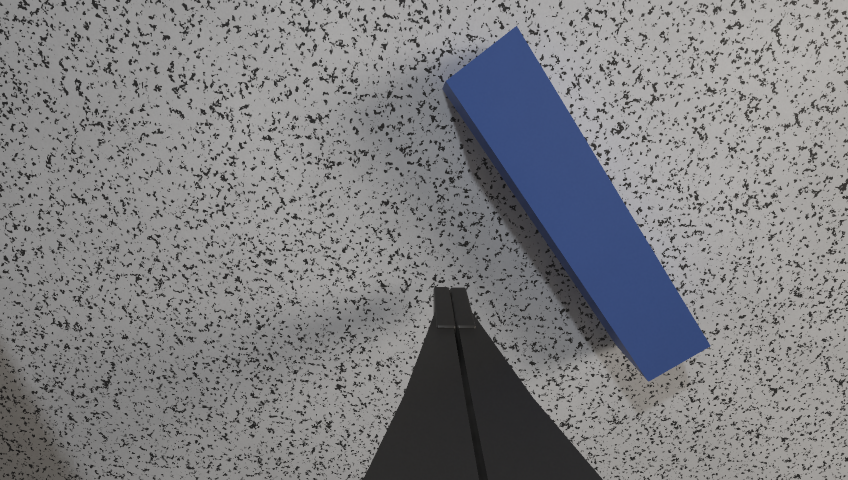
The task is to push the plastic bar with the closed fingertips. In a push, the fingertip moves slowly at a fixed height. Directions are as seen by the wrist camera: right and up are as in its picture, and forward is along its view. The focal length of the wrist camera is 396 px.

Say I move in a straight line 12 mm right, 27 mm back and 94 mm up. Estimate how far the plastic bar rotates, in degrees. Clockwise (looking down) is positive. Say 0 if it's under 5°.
17
